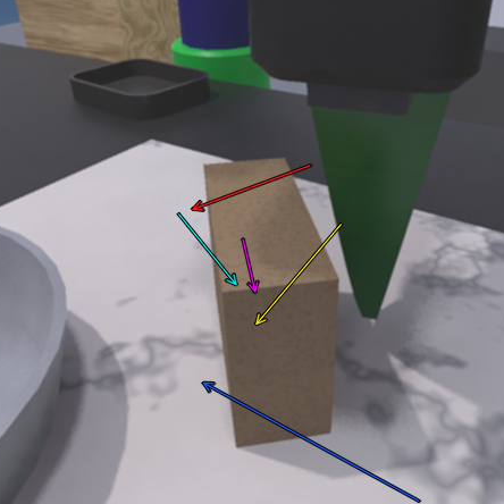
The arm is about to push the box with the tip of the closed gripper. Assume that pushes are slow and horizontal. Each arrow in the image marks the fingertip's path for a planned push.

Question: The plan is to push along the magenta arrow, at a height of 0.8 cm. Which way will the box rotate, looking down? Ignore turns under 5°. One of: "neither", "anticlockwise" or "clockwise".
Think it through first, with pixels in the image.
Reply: The push goes from (243, 239) to (255, 291).
In the image, it goes mostly down.
The center of mass is at (262, 289). Projected to the push's height, it's at (264, 336).
The push's line passes through the center of mass.
Pushing down, through the center of mass, slides it with almost no turn.
Answer: neither
